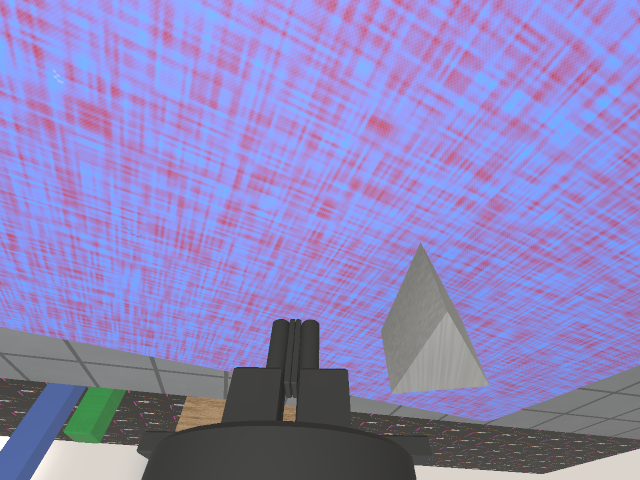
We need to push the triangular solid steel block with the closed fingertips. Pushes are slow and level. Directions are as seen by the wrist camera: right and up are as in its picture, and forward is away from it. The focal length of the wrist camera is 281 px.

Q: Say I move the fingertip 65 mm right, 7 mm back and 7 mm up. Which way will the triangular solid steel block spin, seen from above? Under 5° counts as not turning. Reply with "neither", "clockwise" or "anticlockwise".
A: clockwise

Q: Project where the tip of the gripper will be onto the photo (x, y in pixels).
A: (442, 316)

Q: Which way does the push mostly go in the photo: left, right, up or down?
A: right

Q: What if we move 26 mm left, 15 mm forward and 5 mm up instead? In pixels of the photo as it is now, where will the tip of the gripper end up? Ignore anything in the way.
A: (248, 308)

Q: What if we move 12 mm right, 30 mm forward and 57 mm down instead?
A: (321, 412)

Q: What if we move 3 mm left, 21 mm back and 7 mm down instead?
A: (283, 363)

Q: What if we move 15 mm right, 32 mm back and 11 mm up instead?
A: (331, 326)

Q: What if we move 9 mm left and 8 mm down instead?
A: (277, 345)

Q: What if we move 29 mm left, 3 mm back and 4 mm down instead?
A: (231, 338)
